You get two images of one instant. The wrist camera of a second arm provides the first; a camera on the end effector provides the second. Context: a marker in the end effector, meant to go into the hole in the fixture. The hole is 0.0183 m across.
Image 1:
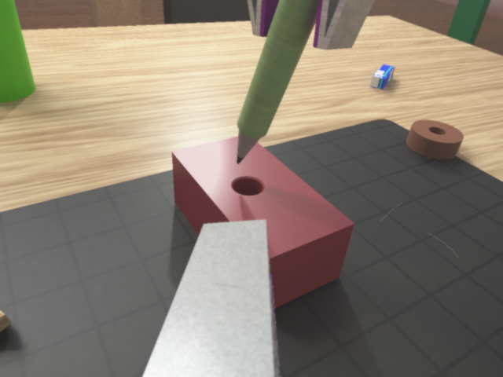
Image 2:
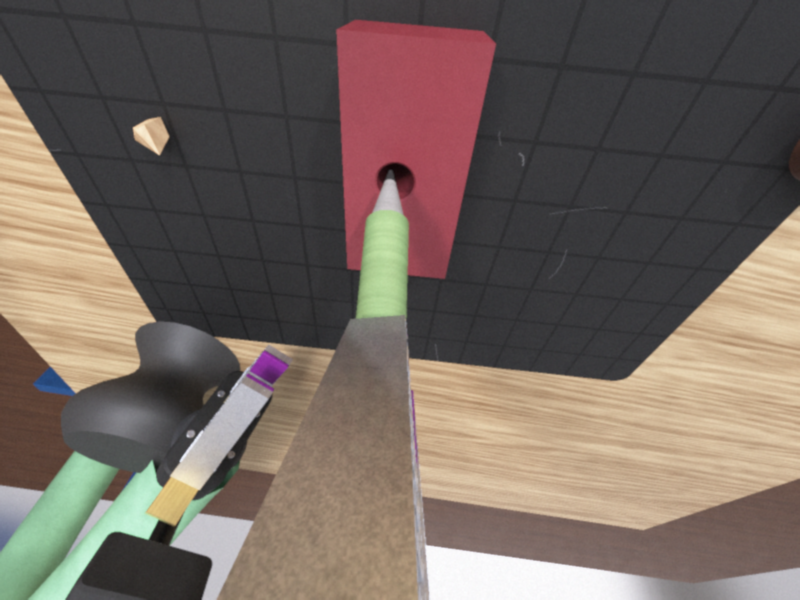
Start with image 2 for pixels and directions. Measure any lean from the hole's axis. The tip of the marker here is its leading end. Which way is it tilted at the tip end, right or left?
left

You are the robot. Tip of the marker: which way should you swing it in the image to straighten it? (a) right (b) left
a

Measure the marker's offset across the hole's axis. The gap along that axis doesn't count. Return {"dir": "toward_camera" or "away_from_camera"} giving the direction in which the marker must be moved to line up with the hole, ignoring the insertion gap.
{"dir": "away_from_camera"}

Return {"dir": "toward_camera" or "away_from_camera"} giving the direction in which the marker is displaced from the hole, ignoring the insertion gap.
{"dir": "toward_camera"}

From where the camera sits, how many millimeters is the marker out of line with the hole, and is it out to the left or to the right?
3 mm, to the left

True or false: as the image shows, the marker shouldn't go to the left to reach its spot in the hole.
True

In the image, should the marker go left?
No

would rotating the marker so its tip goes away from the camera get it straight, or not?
yes
